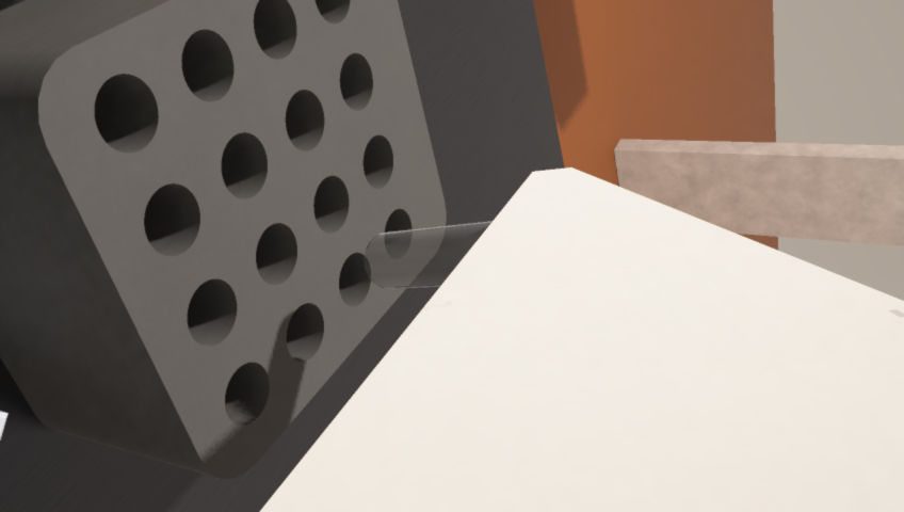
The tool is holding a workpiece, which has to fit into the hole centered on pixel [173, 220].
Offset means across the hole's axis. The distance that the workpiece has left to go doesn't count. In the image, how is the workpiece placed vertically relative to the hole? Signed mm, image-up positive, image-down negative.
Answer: -3 mm

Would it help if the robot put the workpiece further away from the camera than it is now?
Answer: No

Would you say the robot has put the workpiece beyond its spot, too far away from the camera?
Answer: Yes

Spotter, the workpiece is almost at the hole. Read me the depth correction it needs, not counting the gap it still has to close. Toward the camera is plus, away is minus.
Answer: +29 mm

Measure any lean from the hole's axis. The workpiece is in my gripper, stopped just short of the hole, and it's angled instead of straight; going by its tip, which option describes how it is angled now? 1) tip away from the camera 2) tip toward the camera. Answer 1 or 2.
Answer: 1

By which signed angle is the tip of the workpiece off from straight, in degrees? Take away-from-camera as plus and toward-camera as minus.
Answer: +12°

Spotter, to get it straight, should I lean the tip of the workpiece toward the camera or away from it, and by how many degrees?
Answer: Toward the camera, 12°

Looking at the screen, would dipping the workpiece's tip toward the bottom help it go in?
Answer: No

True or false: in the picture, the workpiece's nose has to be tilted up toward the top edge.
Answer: True

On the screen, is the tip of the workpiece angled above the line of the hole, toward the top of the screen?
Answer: No
